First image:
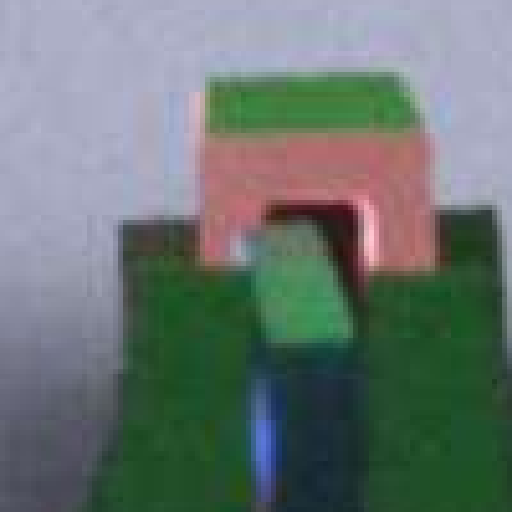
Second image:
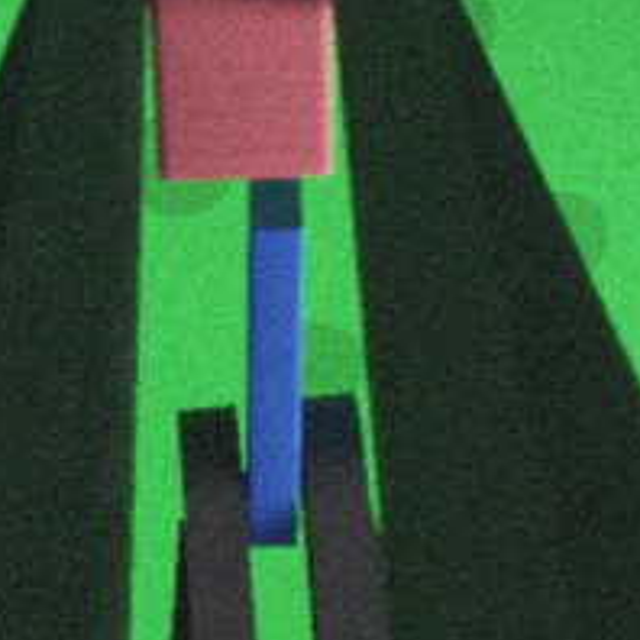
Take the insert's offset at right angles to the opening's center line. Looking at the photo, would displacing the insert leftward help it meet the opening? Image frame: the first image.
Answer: No

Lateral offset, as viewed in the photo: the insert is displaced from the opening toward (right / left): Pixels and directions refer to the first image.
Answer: Left

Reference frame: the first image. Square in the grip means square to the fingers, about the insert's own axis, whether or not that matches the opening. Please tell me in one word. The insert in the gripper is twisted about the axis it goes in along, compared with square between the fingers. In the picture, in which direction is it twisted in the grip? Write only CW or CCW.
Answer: CCW

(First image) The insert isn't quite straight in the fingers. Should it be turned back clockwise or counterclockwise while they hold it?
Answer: It should be turned back clockwise, 4 degrees.

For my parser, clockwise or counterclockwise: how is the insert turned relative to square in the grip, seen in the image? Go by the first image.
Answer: counterclockwise

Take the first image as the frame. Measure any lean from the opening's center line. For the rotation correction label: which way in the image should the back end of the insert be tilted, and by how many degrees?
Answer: Left, 2°
